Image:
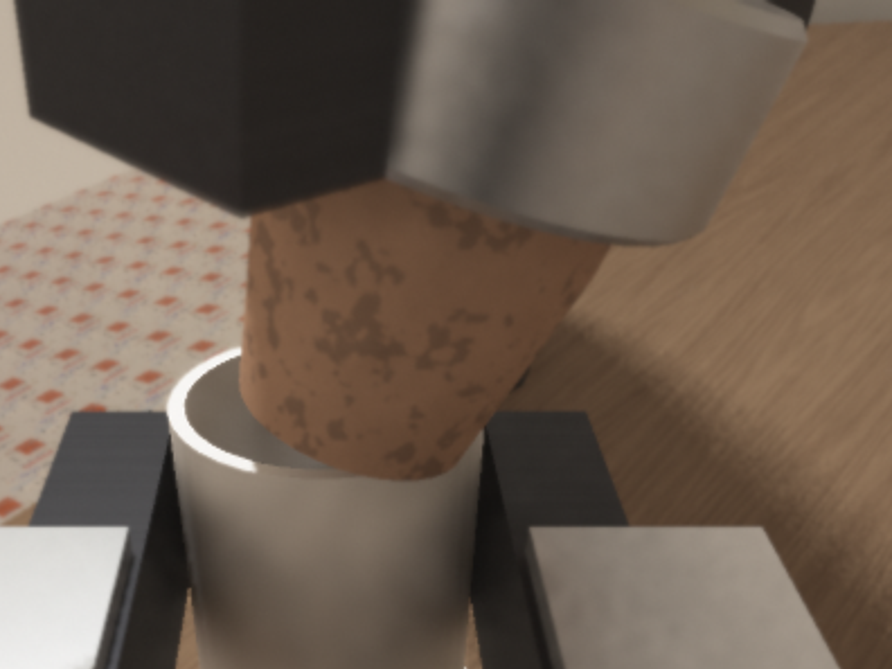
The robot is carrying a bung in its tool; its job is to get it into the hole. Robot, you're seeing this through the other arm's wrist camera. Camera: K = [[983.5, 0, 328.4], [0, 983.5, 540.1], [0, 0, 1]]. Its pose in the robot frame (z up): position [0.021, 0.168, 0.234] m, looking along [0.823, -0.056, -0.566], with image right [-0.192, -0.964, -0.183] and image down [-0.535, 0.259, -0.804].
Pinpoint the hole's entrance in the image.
[326, 397]
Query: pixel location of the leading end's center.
[353, 409]
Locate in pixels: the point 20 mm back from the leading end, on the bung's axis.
[421, 224]
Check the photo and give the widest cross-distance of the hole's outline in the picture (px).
285
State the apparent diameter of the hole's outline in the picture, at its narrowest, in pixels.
129
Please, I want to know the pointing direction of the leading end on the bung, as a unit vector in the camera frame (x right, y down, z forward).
[-0.29, 0.76, 0.58]
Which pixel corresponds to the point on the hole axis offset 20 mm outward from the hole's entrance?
[322, 221]
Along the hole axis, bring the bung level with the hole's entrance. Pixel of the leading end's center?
[353, 447]
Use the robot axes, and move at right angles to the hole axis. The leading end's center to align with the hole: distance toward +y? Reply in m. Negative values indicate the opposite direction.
0.000
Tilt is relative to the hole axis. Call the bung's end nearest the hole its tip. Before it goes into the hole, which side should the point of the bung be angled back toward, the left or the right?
It should be angled back toward the right.
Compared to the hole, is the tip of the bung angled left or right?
Left.
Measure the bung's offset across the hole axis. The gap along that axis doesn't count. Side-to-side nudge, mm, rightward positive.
-3 mm
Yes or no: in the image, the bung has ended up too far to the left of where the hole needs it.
No
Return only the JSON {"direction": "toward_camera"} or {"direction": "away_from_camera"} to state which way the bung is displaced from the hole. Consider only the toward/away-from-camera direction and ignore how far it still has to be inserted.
{"direction": "toward_camera"}
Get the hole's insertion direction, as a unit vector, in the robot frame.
[0.03, 0.16, -0.99]
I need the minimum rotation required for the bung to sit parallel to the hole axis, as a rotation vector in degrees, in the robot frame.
[-17, 6, 0]
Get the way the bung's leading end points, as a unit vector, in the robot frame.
[0.12, 0.45, -0.89]
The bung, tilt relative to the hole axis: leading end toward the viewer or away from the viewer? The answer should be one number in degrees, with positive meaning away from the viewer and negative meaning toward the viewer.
+2
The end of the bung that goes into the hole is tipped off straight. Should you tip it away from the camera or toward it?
toward
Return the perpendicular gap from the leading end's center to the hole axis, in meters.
0.012
